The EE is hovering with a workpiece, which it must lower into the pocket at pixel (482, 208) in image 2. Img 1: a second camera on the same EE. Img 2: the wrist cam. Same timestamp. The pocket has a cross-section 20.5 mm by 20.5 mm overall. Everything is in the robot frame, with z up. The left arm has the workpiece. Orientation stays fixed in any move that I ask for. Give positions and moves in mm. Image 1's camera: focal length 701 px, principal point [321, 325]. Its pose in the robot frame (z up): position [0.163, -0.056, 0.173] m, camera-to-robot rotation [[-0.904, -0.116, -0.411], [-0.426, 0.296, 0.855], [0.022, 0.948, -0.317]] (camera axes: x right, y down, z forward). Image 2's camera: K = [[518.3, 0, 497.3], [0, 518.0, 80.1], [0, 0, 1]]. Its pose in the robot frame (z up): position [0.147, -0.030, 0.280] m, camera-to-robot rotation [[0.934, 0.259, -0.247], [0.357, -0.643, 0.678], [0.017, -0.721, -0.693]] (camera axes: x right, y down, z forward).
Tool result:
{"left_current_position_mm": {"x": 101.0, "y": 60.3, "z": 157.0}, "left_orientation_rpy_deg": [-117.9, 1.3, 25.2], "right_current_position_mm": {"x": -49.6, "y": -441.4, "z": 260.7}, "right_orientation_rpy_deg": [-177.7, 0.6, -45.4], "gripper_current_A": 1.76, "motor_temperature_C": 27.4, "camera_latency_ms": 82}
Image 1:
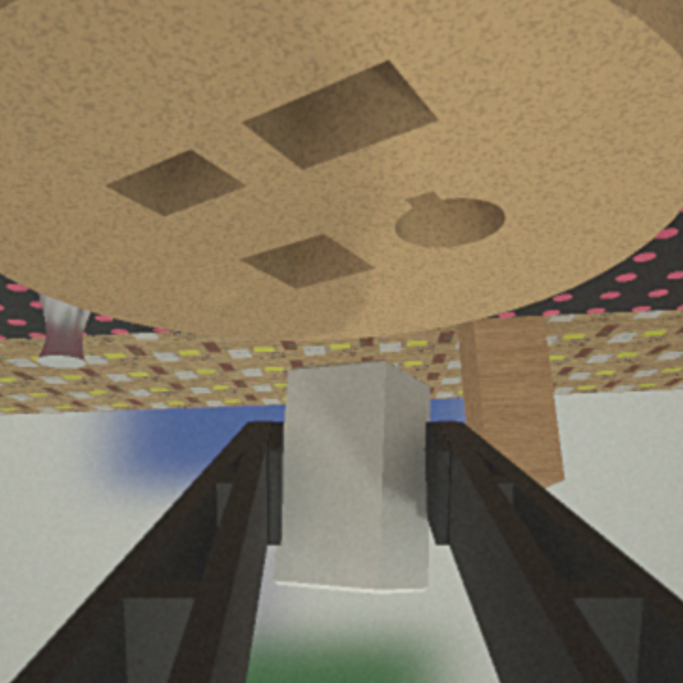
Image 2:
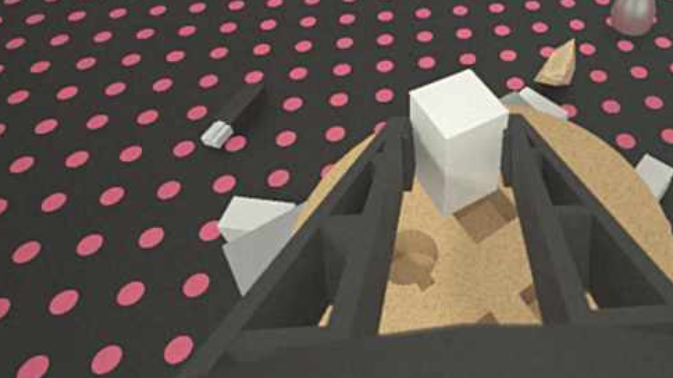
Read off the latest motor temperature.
27.4 C

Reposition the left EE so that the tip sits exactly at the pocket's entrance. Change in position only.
{"x": 6.2, "y": 9.1, "z": -25.4}

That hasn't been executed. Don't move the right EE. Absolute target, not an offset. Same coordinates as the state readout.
{"x": -49.6, "y": -441.4, "z": 260.7}
